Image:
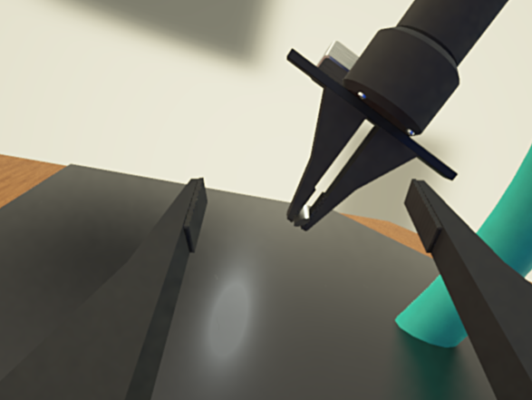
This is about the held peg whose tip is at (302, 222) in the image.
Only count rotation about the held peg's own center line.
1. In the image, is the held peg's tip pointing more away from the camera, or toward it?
Toward
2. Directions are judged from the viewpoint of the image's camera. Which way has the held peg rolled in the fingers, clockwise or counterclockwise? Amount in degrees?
Clockwise, 31°
